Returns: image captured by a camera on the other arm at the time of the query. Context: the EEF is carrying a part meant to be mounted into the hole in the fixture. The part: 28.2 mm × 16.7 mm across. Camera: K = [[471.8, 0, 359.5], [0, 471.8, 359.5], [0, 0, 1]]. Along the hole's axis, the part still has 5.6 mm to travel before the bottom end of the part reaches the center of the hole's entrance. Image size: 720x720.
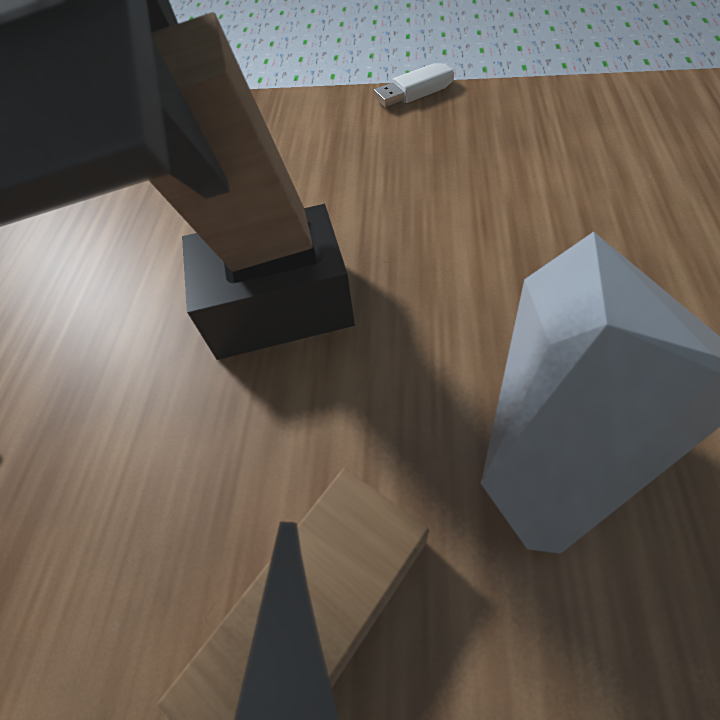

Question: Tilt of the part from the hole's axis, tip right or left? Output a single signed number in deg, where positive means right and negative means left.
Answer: 9
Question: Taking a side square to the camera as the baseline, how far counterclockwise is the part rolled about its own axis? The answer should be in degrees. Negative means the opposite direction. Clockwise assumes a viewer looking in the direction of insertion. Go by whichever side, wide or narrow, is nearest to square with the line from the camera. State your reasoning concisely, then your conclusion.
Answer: Across its tip, its midline runs from (227, 250) to (308, 226)
Square to the camera, that would run from (231, 261) to (303, 215)
So it's rolled about 19° clockwise
Final answer: -19
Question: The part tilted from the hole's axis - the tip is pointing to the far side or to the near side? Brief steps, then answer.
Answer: If it were straight, the part would be seen about 49° from end-on
It's seen about 35° from end-on
Its tail end leans 49 - 35 = 14° to the near side, so its tip points to the far side
Final answer: far side
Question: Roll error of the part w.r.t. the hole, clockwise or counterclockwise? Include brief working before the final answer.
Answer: Across its tip, its midline runs from (227, 250) to (308, 226)
Matched to the hole, that would run from (228, 252) to (307, 224)
So it's rolled about 3° clockwise
Final answer: clockwise
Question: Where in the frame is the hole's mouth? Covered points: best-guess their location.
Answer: (271, 251)
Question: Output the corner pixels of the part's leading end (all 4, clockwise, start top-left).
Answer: (224, 229), (303, 205), (313, 248), (231, 272)
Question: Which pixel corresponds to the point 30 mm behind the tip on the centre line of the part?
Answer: (230, 181)
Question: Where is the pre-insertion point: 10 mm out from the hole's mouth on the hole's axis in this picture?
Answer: (264, 228)
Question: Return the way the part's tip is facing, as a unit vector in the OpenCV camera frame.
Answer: [0.15, 0.26, 0.95]
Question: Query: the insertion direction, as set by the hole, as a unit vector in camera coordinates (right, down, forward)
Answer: [0.08, 0.53, 0.84]
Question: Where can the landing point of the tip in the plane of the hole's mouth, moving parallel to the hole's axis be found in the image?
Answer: (271, 250)
